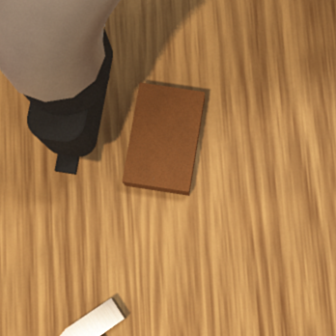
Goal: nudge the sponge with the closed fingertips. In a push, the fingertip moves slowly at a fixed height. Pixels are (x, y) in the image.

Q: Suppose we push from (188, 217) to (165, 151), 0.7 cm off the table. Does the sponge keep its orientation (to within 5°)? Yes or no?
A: Yes
